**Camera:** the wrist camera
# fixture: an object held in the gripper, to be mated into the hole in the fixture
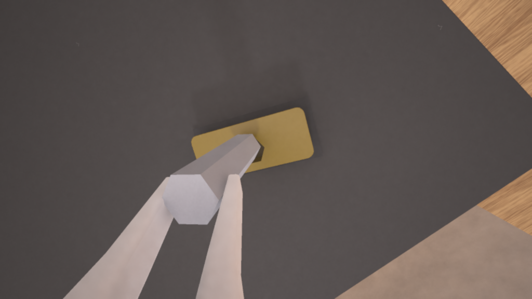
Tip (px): (246, 146)
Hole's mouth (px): (250, 150)
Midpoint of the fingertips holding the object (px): (205, 184)
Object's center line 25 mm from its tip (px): (238, 154)
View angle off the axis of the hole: 16.9 deg
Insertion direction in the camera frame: [0.15, -0.19, 0.97]
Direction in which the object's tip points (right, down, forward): [0.14, -0.23, 0.96]
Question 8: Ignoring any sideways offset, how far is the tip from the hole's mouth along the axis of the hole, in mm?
Can't tell exactly from this far: probably 0 to 16 mm. A closer look would settle it.
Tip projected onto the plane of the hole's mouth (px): (248, 145)
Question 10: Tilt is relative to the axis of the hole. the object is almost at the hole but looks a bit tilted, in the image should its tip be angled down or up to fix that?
its tip should be angled down.
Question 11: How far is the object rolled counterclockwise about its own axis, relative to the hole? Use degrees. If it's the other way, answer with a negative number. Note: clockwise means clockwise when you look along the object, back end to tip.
-12.4
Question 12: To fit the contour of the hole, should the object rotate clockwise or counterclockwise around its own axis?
Counterclockwise
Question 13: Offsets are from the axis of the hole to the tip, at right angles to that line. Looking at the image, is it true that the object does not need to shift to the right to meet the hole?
No
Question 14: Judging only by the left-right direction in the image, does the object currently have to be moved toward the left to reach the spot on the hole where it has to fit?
No
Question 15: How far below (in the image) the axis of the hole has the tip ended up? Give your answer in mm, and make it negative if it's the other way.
-5.1
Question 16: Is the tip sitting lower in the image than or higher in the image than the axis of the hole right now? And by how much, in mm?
5.1 mm higher
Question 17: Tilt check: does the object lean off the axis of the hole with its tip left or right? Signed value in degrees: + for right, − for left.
-0.6
